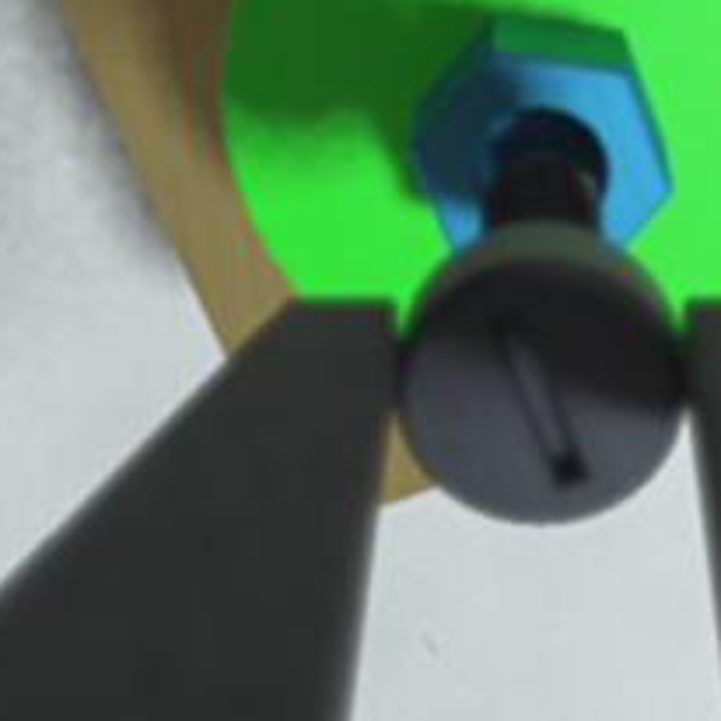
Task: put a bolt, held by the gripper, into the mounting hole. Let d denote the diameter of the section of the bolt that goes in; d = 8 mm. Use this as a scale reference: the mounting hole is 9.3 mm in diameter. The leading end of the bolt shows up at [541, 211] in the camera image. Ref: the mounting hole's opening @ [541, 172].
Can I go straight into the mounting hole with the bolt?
Yes. It's lined up and straight, so slide it straight in.
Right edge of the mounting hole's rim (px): [611, 172]
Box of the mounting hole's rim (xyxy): [471, 105, 611, 238]
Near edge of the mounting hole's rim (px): [541, 105]
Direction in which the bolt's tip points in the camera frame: [0.00, -0.37, 0.93]
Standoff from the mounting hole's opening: 7.1 mm
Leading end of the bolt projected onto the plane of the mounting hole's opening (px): [541, 176]
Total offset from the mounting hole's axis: 0.2 mm
